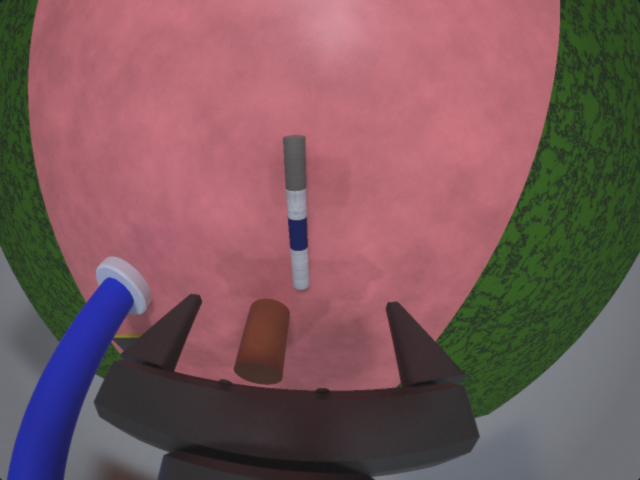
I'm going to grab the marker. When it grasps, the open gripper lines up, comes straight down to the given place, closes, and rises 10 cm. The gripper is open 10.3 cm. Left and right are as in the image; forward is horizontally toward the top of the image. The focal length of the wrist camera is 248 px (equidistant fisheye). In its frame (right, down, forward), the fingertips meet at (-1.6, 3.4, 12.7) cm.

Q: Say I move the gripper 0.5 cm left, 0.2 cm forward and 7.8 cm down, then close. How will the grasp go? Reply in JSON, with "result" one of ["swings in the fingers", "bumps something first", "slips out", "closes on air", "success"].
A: {"result": "closes on air"}

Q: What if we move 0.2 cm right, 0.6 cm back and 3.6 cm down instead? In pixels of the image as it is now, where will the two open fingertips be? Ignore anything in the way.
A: (225, 268) and (377, 272)

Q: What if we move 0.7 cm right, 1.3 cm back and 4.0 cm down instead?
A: (235, 272) and (382, 275)

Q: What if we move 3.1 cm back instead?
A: (216, 331) and (377, 338)

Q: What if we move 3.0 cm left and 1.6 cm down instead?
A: (171, 277) and (330, 286)
